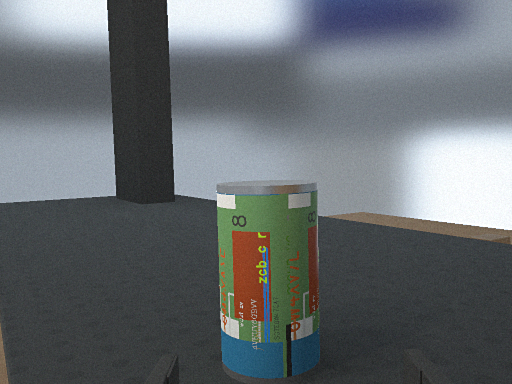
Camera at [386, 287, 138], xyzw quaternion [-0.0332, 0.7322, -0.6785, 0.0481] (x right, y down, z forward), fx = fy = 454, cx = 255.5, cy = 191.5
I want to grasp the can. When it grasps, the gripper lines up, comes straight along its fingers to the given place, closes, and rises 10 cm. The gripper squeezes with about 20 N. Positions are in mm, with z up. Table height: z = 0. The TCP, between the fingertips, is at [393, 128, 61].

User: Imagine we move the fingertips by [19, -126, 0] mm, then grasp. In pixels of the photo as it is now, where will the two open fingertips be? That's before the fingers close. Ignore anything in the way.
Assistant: [205, 280] and [331, 277]

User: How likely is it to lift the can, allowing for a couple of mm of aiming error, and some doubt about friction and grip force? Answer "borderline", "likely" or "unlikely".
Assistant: borderline
